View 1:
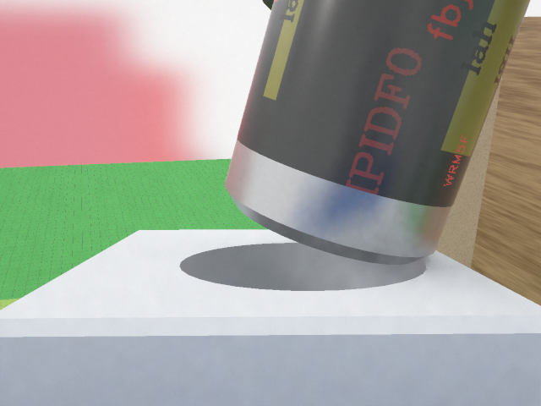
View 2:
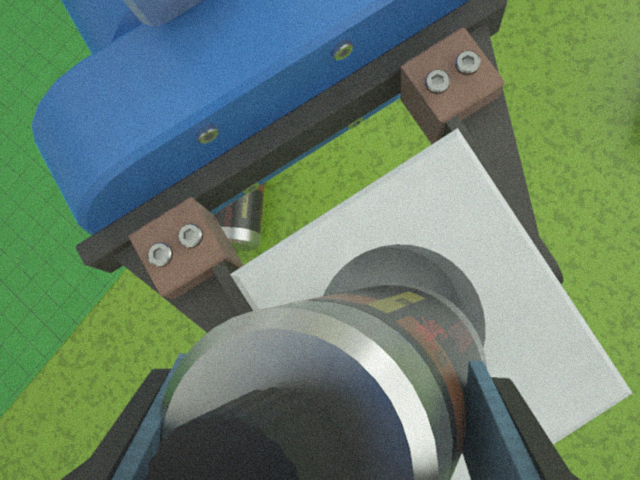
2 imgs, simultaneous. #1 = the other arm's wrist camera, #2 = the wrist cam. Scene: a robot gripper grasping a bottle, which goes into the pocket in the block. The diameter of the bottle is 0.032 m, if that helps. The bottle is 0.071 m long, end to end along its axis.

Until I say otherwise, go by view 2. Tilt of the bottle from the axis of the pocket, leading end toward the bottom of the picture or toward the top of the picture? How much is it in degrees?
Up, 1°
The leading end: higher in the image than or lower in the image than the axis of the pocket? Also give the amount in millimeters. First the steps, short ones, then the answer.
Leading end at [401, 366], pocket at [400, 328]
Gap along the axis ≈ 4.6 mm
Pushed straight in, it lands at [399, 363]
Its miss has a component of 34.6 px toward the bottom of the picture
Scale that way ≈ 5.09 px/mm
Offset = 34.6 / 5.09 = 6.8 mm
Final answer: Lower, 6.8 mm
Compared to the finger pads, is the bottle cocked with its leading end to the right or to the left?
Right
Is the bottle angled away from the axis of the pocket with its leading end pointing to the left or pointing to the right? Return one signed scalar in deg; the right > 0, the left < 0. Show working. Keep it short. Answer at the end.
Leading end at [401, 366]
50 mm back along its center line: [310, 440]
If it were straight, that would be at [450, 438]
The difference has a component of 138.1 px to the left
At about 8.79 px/mm, that's 138.1 / 8.79 = 15.7 mm
Its rear end leans asin(15.7 / 50) = 18° that way, so its leading end points to the right
Final answer: 18
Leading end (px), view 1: [325, 224]
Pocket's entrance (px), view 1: [301, 261]
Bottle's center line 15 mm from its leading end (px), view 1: [356, 126]
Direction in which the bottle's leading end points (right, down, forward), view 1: [-0.27, 0.93, 0.23]
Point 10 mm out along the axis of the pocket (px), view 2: [406, 334]
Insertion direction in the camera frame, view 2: [0.02, 0.04, 1.00]
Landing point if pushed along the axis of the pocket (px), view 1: [325, 254]
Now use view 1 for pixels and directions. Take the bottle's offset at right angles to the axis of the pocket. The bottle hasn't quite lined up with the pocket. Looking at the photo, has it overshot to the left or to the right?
It has overshot to the right.
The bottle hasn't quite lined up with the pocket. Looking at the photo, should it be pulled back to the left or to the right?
It should be pulled back to the left.
